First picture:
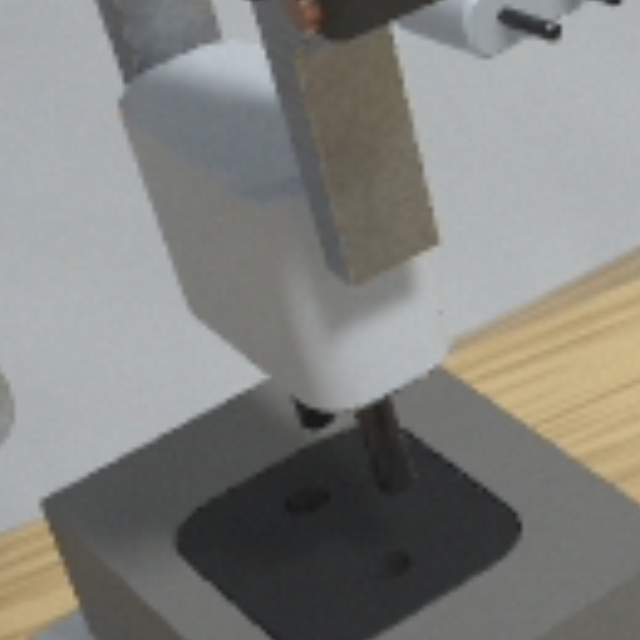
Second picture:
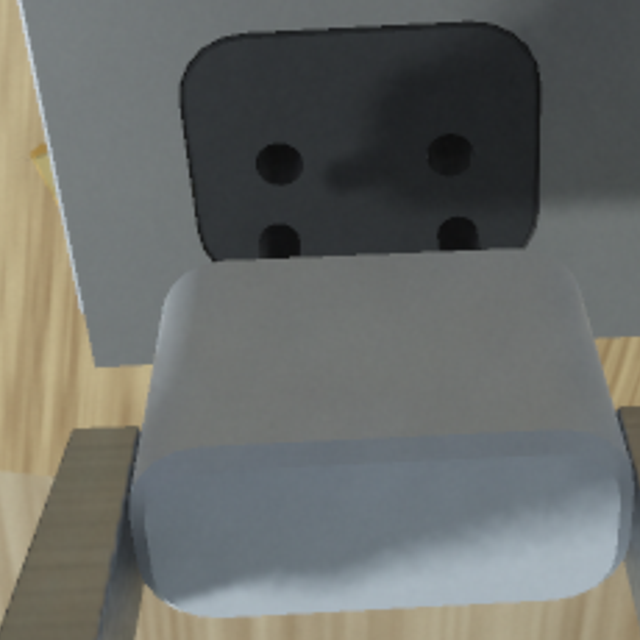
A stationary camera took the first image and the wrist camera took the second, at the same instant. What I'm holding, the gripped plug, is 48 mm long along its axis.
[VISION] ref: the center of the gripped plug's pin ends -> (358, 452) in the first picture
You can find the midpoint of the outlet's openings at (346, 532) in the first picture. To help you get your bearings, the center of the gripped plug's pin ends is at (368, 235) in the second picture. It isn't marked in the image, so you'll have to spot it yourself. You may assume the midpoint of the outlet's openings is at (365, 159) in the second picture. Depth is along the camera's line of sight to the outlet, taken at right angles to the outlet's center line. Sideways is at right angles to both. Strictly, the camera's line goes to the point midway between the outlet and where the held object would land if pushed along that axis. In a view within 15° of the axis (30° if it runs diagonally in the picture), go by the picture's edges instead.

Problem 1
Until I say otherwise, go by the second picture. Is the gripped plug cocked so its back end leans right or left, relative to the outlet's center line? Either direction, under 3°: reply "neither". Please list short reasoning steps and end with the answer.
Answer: Tip at (368, 235)
30 mm back along its center line: (378, 403)
If it were straight, that would be at (375, 406)
The difference has a component of 3.0 px right
At about 11.23 px/mm, that's 3.0 / 11.23 = 0.3 mm
Its back end leans asin(0.3 / 30) = 1° that way, so its tip points left
Answer: neither

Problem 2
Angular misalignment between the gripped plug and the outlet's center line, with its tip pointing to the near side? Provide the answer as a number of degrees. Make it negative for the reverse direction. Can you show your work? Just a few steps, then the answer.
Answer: Tip at (368, 235)
30 mm back along its center line: (378, 403)
If it were straight, that would be at (375, 406)
The difference has a component of 3.2 px to the near side
At about 8.93 px/mm, that's 3.2 / 8.93 = 0.4 mm
Its back end leans asin(0.4 / 30) = 1° that way, so its tip points to the far side
Answer: -1

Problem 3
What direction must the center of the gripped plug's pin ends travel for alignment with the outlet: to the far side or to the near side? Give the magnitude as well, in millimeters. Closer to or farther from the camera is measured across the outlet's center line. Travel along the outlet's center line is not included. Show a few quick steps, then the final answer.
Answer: The second picture: tip at (368, 235), outlet at (365, 159)
The first picture: tip at (358, 452), outlet at (346, 532)
Let g be the gap along the axis, d the offset away from the second picture's camera, and s the offset to the right in the second picture
s ≈ 0.1 mm
In the second picture it looks 8.1 mm out along the axis: 0.46 g + 0.89 d = 8.1
In the first picture it looks 8.5 mm out along the axis: 0.81 g + 0.19 d + 0.55 s = 8.5
Solving: g = 9.4 mm, d = 4.2 mm
Answer: 4.2 mm to the near side

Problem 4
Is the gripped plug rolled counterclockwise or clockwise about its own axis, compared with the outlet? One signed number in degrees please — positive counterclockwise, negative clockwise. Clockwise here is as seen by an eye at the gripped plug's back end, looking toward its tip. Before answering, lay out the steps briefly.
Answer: Across its tip, its midline runs from (260, 240) to (476, 231)
Matched to the outlet, that would run from (260, 242) to (476, 228)
So it's rolled about 1° clockwise
Answer: -1

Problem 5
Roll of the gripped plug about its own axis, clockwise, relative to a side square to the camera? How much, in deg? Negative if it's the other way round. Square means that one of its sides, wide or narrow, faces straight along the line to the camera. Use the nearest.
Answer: 1
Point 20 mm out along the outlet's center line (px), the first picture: (304, 397)
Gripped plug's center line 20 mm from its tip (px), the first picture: (313, 314)
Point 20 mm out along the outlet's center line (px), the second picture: (368, 253)
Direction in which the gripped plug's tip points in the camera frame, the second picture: [-0.06, -0.53, 0.84]
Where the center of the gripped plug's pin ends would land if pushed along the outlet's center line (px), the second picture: (367, 192)
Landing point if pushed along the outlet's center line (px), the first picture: (377, 514)
